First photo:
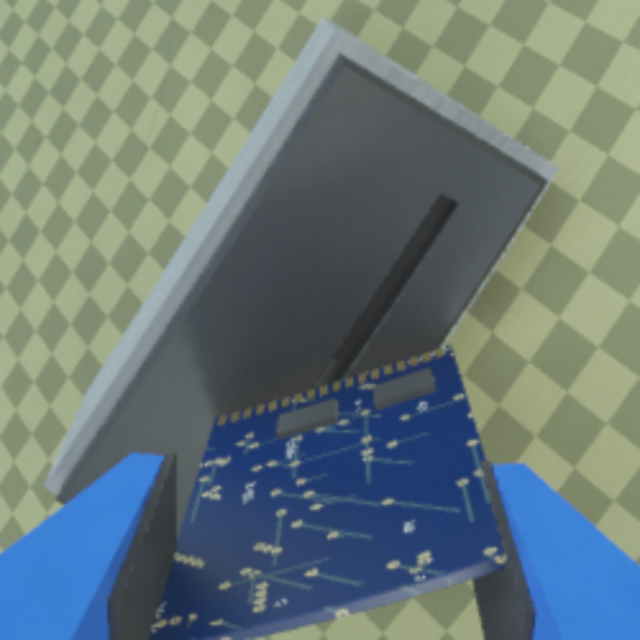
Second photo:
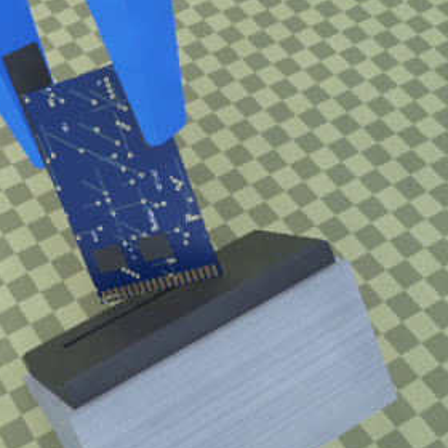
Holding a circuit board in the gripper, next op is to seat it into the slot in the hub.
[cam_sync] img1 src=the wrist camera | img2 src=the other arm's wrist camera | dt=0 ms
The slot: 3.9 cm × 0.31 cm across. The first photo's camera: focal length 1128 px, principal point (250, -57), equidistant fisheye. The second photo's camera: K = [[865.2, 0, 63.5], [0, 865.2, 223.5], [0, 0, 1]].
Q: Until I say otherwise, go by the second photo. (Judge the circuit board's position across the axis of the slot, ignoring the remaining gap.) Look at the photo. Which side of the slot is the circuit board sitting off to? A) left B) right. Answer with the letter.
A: B

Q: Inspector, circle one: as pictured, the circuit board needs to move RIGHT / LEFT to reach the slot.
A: Left

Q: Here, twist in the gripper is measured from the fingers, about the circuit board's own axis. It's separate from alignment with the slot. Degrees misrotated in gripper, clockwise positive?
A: -20°

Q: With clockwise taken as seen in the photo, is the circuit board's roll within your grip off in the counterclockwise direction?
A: Yes

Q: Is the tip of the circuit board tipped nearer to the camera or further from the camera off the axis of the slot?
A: Further

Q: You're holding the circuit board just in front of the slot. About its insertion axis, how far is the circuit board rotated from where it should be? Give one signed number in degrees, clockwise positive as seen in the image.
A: +39°

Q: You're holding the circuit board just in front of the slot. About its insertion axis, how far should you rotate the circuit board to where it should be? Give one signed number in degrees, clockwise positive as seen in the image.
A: -39°

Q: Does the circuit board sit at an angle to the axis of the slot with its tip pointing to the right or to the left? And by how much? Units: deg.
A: Left, 1 degree

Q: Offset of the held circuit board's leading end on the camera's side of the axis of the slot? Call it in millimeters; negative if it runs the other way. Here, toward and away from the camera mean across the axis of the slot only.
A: -5

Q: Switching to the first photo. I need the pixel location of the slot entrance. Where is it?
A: (378, 308)

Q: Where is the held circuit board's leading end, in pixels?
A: (333, 387)

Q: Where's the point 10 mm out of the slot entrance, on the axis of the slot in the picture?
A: (384, 329)

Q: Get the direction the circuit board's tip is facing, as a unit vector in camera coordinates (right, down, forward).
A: [0.08, 0.04, 1.00]

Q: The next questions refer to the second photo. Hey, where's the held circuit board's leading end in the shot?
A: (160, 289)

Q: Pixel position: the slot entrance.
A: (122, 314)

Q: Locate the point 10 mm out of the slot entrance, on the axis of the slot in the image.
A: (109, 283)

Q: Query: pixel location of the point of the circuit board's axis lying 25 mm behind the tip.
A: (131, 212)

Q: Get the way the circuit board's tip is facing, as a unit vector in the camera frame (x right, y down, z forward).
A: [0.36, 0.90, 0.26]

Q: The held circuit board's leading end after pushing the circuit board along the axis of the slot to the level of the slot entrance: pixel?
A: (161, 291)

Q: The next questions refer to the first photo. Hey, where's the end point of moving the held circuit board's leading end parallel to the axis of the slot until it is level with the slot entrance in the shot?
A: (333, 385)
